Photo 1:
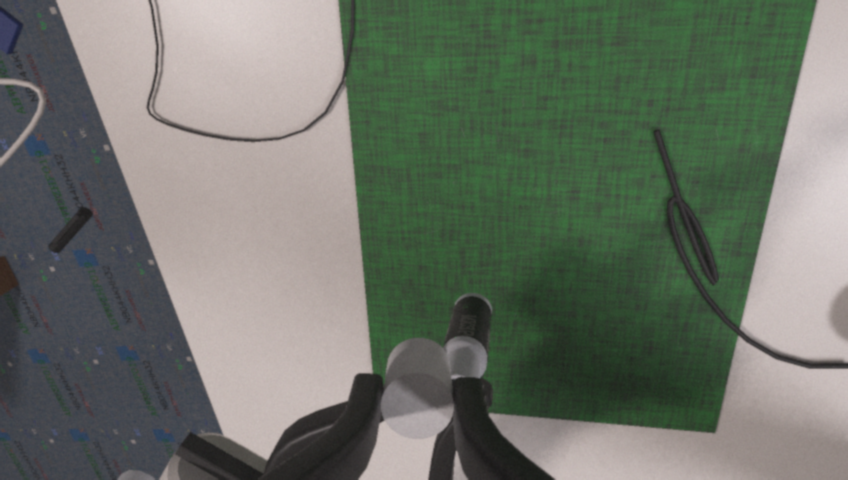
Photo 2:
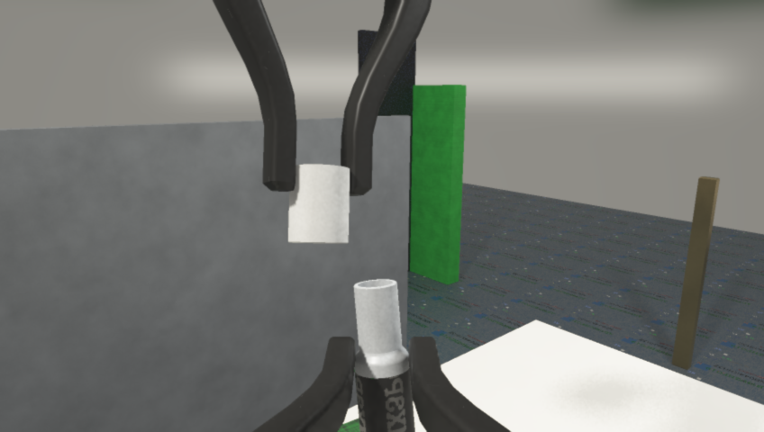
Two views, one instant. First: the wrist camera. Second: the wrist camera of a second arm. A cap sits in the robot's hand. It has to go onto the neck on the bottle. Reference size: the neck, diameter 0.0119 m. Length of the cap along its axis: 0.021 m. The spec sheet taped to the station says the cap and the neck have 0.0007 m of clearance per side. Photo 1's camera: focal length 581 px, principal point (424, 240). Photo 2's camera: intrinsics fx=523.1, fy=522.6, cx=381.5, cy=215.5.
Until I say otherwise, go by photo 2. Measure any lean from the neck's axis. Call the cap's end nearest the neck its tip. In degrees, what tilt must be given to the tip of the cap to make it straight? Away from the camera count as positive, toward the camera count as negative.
+6°
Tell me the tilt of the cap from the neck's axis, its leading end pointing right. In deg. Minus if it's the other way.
-6
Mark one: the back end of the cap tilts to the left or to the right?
right
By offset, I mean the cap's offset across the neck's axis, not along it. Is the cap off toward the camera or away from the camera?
away from the camera
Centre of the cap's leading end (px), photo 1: (418, 366)
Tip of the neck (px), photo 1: (457, 393)
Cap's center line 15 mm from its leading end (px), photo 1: (417, 393)
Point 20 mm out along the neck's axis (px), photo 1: (449, 432)
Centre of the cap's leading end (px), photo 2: (318, 243)
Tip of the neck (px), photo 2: (375, 283)
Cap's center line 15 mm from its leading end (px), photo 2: (319, 190)
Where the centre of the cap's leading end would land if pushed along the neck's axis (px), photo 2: (322, 283)
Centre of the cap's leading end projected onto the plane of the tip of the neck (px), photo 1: (425, 348)
